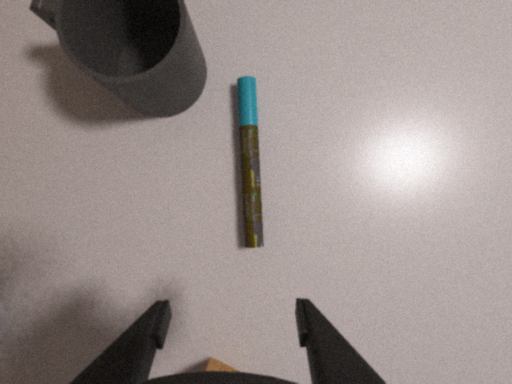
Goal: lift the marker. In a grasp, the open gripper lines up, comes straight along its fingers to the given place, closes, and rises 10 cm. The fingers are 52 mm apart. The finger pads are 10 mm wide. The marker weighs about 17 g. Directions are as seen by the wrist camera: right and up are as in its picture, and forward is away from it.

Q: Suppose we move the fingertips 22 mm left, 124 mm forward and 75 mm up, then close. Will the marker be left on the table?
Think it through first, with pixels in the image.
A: Open fingertips: (186, 159) and (249, 158)
Their height above the table: 14 mm
Way in: a finger hits the marker at (250, 165).
Answer: Yes.

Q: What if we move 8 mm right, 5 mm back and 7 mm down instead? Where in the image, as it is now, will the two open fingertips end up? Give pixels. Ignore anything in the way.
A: (187, 329) and (317, 327)

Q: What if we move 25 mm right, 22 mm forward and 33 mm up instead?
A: (234, 222) and (340, 221)

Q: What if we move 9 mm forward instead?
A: (176, 299) and (292, 297)
